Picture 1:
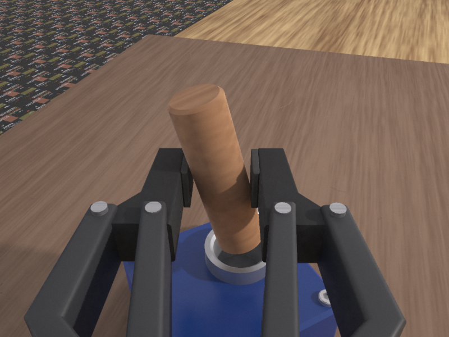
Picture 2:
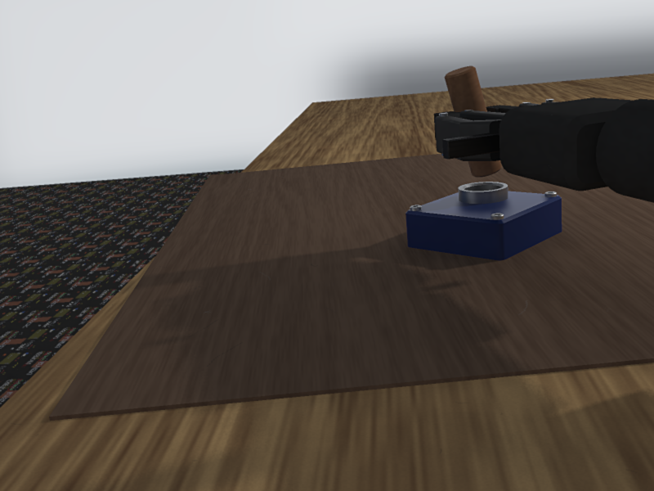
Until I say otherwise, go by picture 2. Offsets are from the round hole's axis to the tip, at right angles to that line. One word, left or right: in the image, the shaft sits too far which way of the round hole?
right
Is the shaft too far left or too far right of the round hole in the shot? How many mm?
Right, 3 mm
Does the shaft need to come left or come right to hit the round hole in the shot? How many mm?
Left, 3 mm
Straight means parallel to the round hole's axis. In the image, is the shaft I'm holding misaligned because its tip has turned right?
Yes
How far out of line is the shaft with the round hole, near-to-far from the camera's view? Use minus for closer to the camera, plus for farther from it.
-5 mm
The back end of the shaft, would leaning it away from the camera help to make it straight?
Yes
